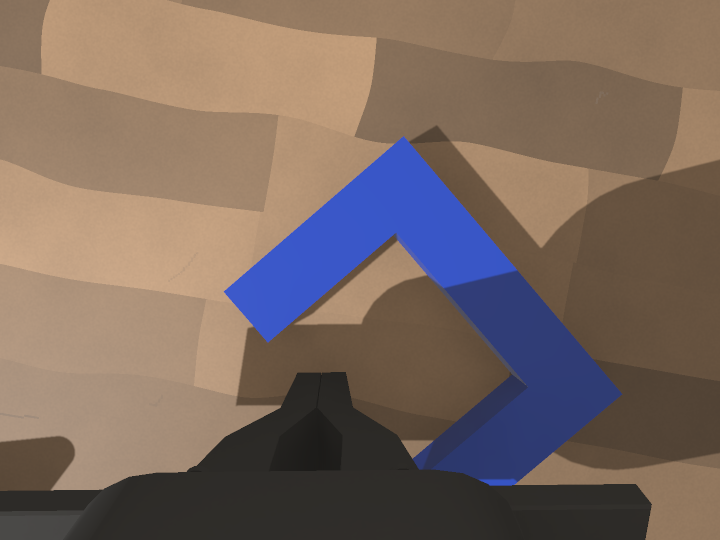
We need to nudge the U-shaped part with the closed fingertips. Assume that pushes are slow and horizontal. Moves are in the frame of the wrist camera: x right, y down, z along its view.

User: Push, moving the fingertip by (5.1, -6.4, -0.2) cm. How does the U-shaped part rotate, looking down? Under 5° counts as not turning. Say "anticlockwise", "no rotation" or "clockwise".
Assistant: clockwise

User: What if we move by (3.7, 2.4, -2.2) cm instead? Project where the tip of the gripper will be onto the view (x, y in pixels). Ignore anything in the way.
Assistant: (479, 538)
